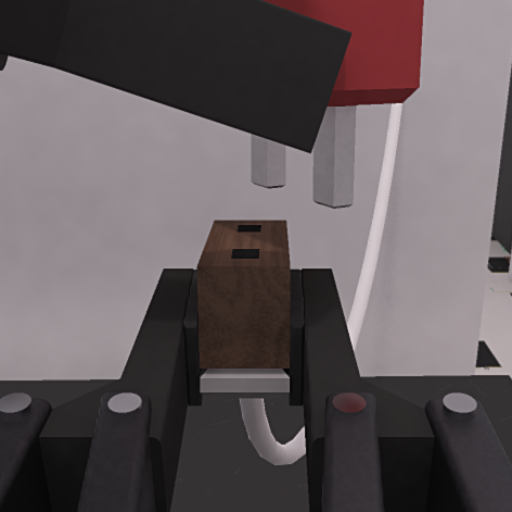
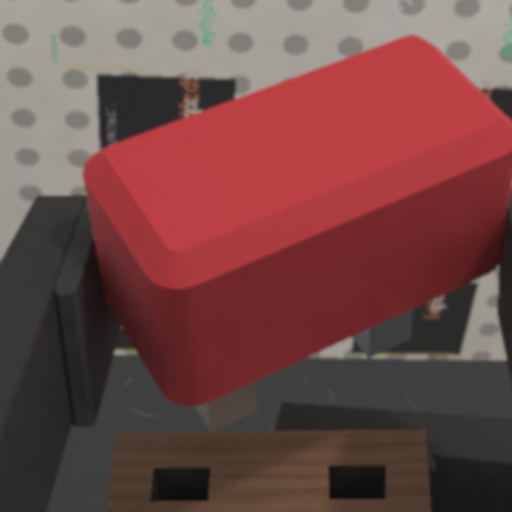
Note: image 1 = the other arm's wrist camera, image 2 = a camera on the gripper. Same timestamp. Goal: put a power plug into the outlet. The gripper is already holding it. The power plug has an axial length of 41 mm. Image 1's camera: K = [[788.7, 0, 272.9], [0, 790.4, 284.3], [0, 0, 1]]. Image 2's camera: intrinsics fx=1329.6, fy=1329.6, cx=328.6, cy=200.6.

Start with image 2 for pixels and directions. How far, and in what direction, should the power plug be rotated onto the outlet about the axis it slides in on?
30.1 degrees clockwise
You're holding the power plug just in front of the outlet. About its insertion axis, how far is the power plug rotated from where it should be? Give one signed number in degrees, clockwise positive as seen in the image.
-30.1°
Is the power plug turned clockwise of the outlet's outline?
No.
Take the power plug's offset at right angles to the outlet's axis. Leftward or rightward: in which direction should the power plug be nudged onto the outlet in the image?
Leftward
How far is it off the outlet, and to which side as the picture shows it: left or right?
5 mm to the right
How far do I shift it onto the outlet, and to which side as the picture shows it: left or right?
5 mm to the left
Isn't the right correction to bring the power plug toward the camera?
Yes
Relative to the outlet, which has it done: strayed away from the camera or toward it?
away
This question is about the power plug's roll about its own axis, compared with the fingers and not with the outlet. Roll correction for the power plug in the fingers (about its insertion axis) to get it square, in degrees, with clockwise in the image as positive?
30.1°
